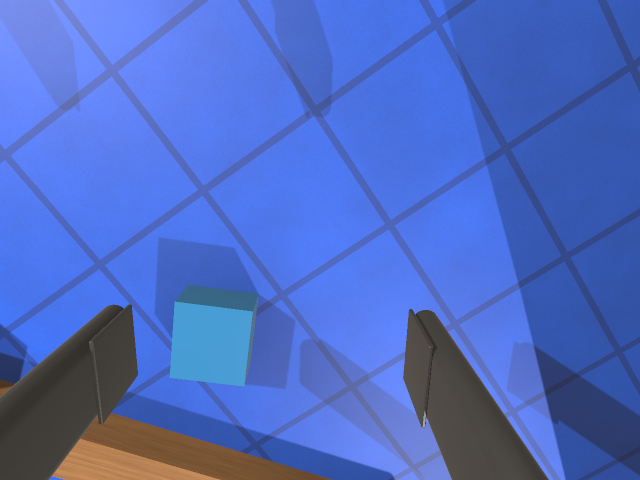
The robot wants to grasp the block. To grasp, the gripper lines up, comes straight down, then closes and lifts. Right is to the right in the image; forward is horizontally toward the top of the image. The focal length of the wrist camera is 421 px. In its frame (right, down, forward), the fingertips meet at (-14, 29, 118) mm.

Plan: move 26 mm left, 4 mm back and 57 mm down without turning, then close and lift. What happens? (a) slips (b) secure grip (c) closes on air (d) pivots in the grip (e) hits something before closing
b
